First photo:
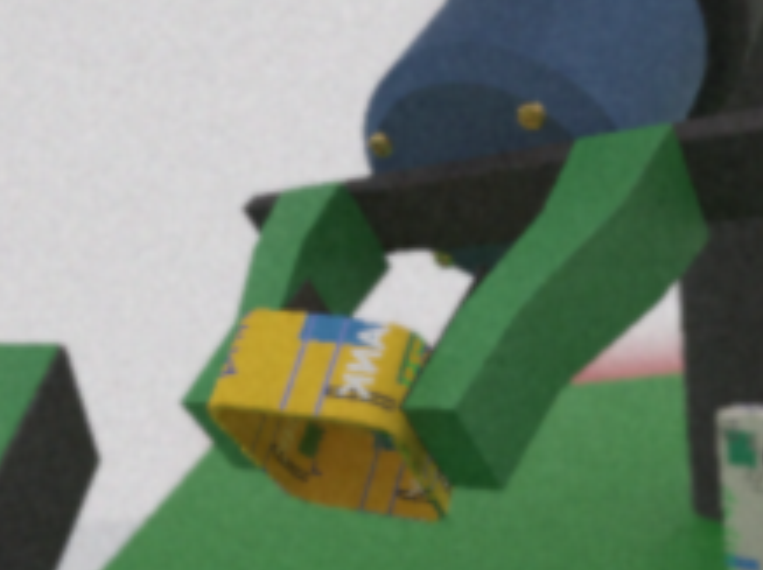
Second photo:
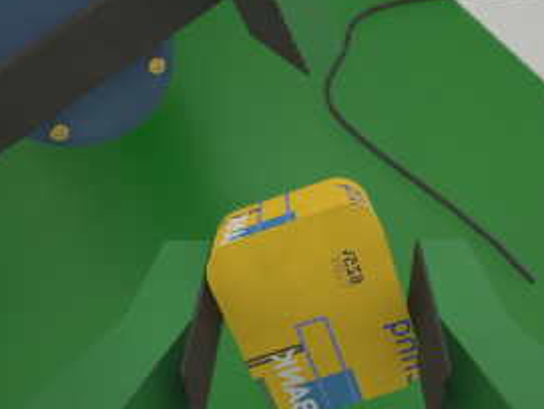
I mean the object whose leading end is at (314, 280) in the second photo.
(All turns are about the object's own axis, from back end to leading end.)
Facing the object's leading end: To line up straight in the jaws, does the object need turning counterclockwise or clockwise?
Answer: Counterclockwise
